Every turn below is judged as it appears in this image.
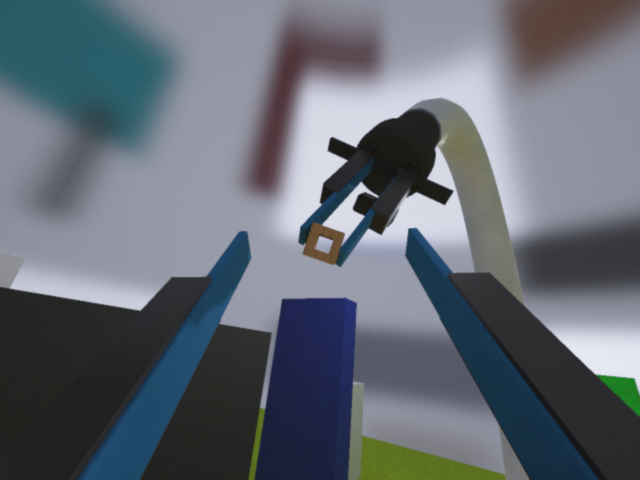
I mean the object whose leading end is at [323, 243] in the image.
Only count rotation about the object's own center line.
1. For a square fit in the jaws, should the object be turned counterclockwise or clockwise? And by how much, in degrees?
11° clockwise
